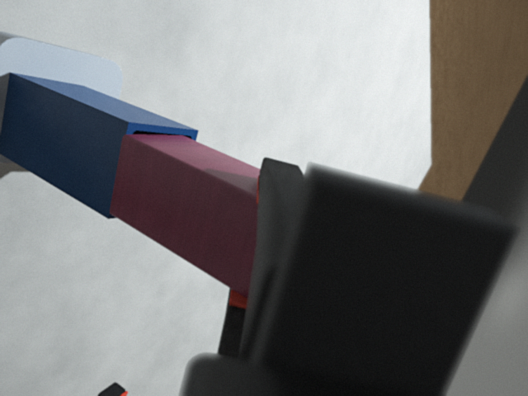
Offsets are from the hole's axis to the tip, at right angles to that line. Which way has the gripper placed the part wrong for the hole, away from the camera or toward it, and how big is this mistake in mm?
Toward the camera, 3.7 mm.
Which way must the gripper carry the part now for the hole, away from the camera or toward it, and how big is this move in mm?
Away from the camera, 3.7 mm.
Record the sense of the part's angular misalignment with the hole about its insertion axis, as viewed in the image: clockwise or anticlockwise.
anticlockwise
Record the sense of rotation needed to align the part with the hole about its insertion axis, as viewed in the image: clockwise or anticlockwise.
clockwise
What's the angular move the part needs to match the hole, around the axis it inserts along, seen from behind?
3 degrees clockwise
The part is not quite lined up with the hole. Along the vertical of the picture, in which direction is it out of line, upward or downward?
Downward
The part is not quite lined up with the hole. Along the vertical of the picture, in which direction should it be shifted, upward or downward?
Upward
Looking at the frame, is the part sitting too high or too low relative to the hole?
Too low
